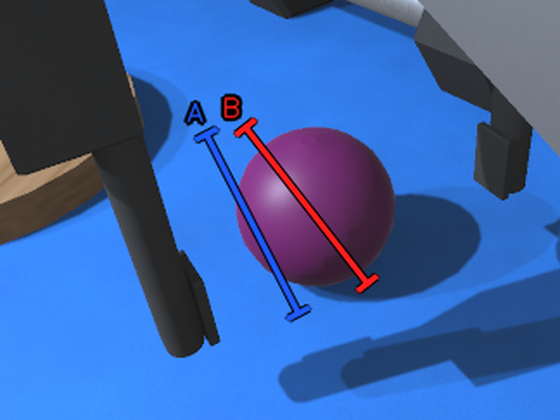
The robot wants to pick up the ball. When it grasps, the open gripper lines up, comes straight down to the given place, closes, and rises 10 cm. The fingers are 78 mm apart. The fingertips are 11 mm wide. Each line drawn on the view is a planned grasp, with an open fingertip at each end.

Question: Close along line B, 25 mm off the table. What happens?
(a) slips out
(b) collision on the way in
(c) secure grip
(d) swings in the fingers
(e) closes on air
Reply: c
